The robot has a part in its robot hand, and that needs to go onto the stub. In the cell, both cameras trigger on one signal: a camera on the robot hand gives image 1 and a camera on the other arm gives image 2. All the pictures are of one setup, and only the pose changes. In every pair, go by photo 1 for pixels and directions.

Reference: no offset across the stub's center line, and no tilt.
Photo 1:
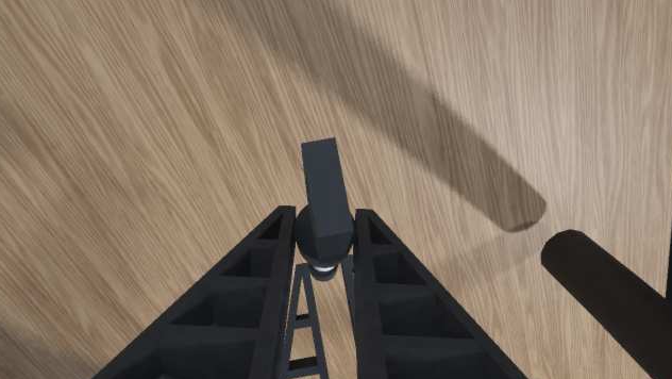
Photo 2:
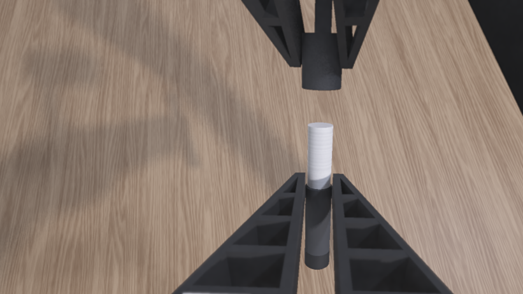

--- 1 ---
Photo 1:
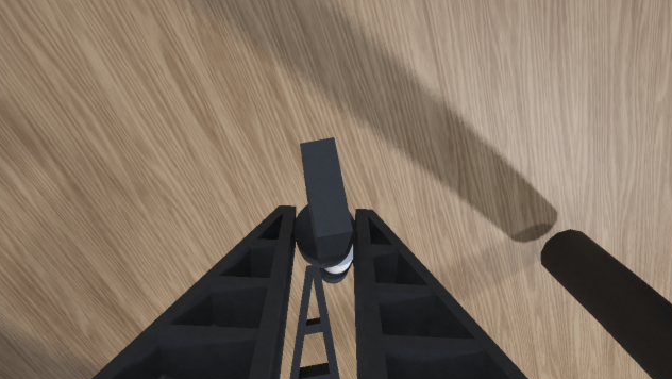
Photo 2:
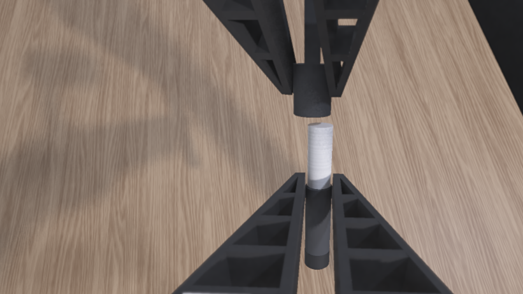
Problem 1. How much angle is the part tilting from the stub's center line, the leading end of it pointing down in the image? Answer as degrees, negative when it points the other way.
0

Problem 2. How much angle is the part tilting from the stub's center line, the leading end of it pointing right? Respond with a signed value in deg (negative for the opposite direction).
0
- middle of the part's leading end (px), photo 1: (324, 241)
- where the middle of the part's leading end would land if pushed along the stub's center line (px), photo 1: (324, 242)

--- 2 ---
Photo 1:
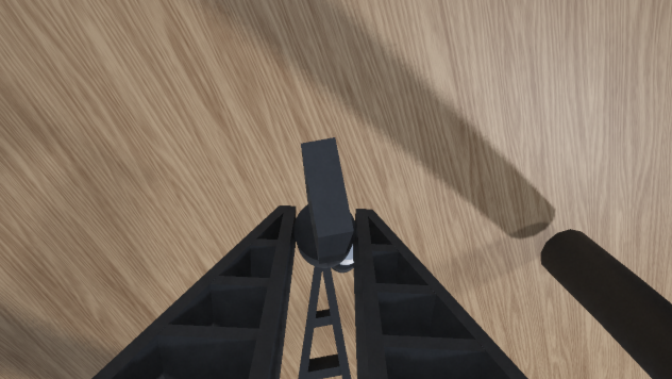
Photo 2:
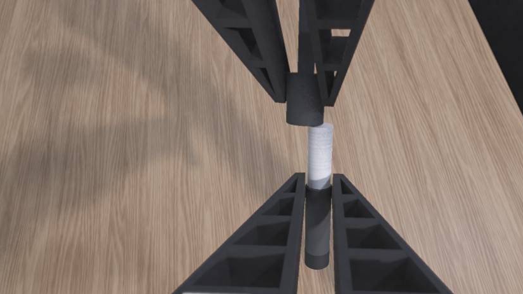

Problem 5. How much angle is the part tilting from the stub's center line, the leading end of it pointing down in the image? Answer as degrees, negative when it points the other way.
2

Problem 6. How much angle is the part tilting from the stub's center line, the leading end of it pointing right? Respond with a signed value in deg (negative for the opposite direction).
-1
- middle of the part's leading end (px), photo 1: (324, 241)
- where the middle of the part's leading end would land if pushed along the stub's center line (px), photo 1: (324, 241)

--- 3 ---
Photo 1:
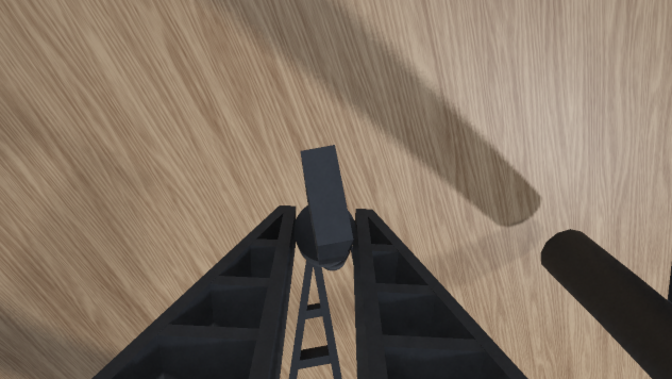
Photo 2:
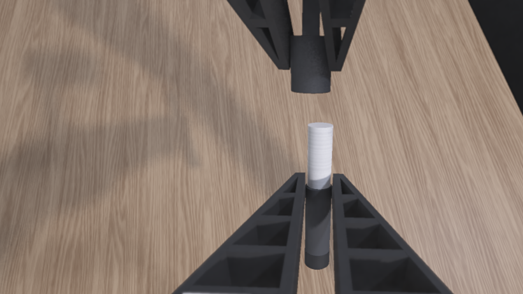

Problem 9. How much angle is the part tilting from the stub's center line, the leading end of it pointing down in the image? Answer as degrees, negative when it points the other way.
0

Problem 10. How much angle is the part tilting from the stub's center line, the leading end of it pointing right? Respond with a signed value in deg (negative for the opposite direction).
0
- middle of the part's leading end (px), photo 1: (324, 240)
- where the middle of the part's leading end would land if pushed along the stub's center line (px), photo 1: (324, 245)

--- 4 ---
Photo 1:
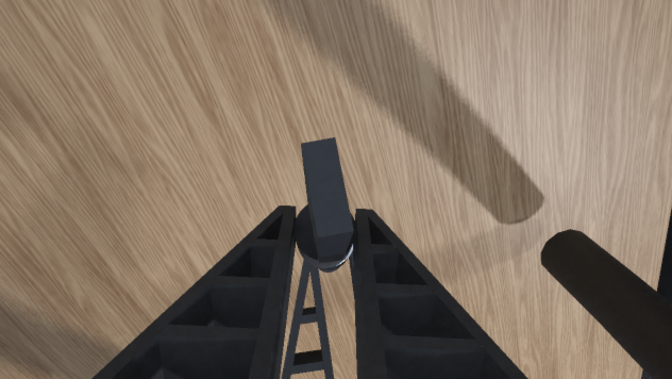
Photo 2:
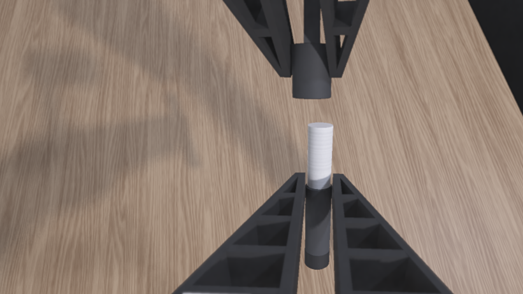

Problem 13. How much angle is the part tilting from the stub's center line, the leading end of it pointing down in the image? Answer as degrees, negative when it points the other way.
3

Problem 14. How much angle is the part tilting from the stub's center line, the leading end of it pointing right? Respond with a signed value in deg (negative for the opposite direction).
1
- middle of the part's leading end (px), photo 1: (324, 241)
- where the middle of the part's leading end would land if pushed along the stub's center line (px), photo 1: (323, 244)
